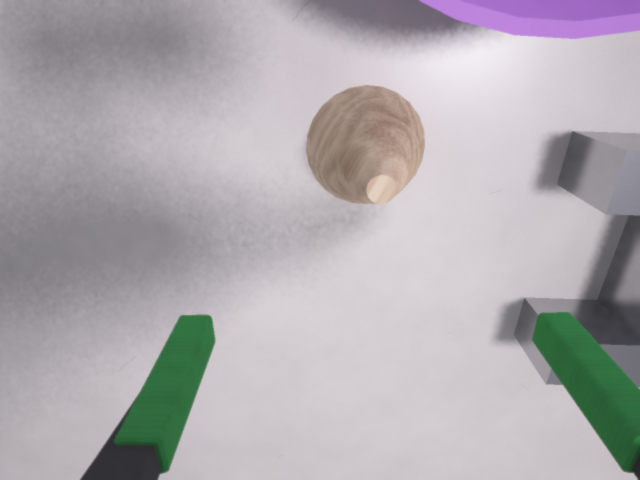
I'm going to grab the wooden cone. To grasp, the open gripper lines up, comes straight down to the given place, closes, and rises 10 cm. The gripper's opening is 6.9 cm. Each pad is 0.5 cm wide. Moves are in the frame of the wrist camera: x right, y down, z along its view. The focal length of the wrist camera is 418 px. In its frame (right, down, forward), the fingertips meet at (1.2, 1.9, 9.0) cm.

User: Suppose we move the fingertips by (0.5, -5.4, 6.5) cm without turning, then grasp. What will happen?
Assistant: It's held firmly, and lifts cleanly.
